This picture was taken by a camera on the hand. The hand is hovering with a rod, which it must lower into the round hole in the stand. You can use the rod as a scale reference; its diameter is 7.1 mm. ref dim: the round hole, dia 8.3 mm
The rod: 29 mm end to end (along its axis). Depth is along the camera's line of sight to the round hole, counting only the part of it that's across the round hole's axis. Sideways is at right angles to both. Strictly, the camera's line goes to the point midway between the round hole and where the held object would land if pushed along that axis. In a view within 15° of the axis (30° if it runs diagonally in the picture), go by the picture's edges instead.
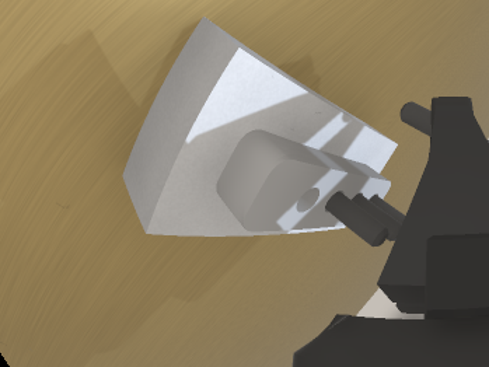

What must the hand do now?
Tilt the rod's back end 2° further from the camera, pivoting on its tip. Shift the rod 37.4 mm toward the bottom of the picture and 16.1 mm nearer to the camera. Then guide it straight in.
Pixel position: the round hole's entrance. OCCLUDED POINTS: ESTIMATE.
[308, 200]
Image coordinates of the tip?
[404, 109]
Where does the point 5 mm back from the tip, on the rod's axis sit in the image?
[417, 116]
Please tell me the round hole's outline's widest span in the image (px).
31
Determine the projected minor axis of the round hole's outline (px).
15
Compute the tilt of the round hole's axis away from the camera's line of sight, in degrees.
62
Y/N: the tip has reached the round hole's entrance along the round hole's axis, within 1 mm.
Yes
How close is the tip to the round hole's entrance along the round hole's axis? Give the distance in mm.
0.3 mm
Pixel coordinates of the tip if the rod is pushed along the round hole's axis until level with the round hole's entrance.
[403, 109]
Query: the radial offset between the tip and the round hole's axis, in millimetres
40.7
